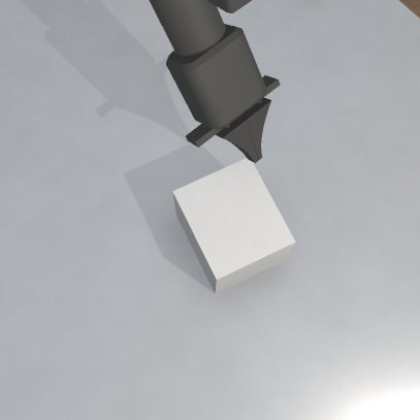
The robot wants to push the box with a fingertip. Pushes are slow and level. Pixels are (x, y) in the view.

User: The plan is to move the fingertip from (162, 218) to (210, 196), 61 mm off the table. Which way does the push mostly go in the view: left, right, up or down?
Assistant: right

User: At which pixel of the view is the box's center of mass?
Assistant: (231, 228)

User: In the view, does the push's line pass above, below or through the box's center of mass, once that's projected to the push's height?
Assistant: Above it

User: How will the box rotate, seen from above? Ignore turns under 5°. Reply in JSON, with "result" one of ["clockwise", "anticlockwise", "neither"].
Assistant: {"result": "clockwise"}
